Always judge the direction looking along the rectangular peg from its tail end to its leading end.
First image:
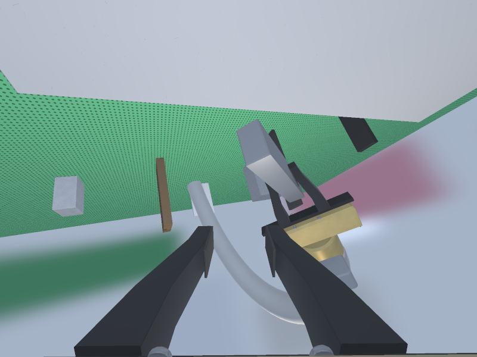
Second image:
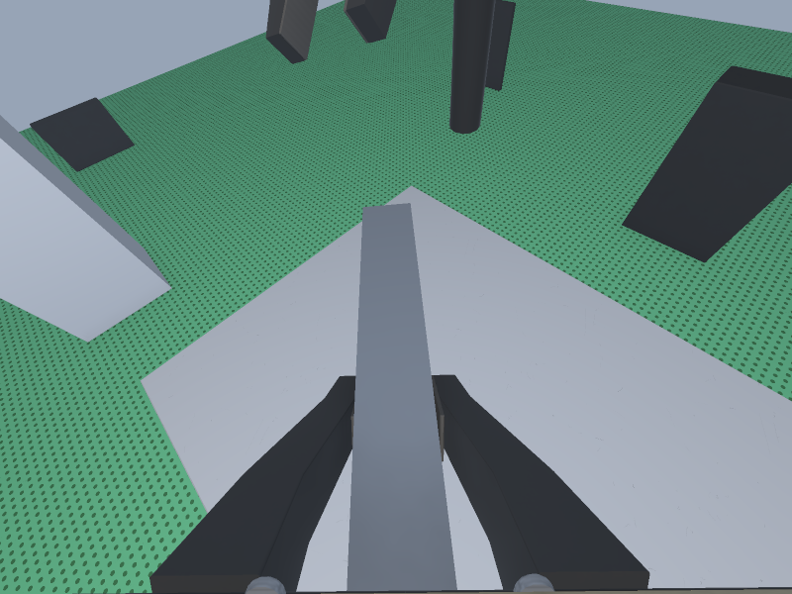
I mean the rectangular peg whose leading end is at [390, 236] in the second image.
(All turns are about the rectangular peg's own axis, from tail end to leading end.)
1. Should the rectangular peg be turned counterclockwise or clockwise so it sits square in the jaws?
clockwise
